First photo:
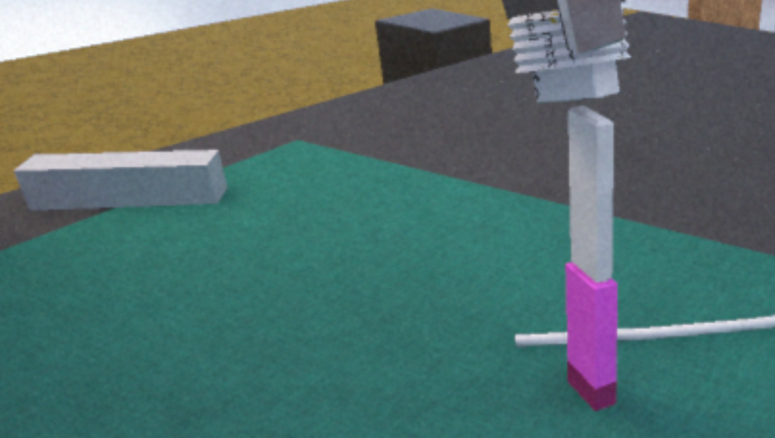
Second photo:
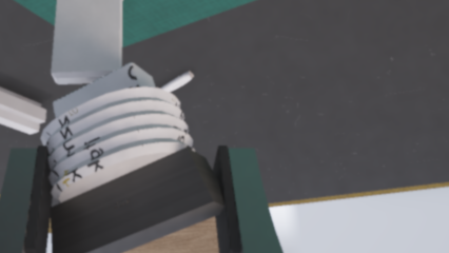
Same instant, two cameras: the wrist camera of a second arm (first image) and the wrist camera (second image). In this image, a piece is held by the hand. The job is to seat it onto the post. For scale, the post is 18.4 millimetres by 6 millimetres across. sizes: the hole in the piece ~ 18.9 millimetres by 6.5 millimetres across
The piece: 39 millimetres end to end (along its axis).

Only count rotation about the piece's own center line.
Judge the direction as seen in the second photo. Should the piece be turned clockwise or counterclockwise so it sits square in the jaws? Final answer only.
clockwise
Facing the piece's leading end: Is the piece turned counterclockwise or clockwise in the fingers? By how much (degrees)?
clockwise, 28°
